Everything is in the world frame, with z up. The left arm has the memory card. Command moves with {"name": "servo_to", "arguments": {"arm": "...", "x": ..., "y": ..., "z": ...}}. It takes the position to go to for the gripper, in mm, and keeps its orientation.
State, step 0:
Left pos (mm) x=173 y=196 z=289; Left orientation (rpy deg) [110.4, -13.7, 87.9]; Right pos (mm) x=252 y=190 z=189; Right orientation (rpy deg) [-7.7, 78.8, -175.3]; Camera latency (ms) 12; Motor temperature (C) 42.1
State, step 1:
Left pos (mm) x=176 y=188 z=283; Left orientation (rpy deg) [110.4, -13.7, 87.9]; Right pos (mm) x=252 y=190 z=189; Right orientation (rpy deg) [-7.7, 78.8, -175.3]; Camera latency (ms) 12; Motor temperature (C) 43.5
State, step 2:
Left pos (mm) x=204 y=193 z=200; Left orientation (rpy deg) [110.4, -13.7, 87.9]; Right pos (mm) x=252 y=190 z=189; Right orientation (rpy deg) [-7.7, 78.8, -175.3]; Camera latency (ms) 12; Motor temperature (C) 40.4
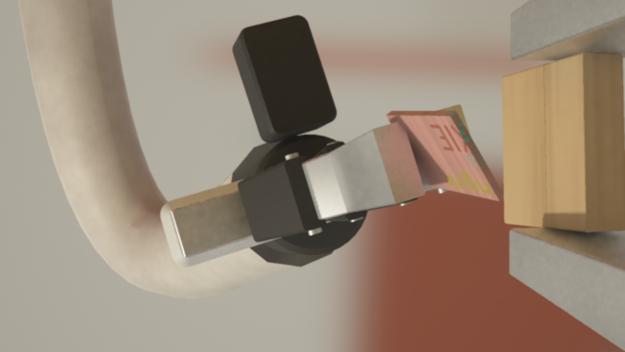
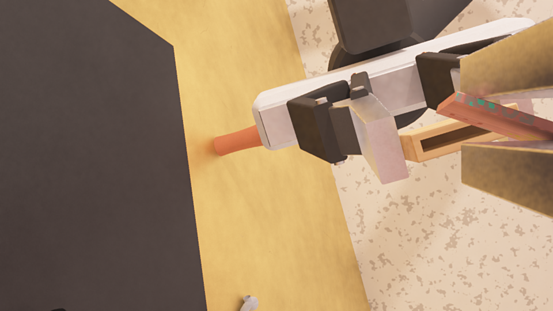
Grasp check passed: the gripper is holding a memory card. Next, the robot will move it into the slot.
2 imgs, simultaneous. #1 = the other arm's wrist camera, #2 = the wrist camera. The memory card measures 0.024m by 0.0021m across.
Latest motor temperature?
40.4 C
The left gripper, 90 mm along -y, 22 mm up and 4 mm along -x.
{"name": "servo_to", "arguments": {"arm": "left", "x": 200, "y": 103, "z": 222}}
